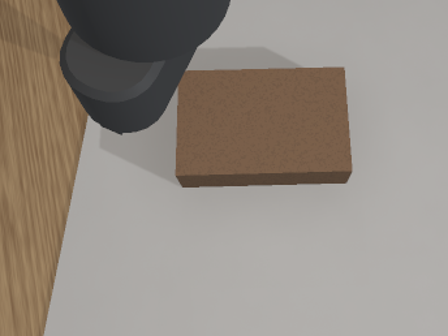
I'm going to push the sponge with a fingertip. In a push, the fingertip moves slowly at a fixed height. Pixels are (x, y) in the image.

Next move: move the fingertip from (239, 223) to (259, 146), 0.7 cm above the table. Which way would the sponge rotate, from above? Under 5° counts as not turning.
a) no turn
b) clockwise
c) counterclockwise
a
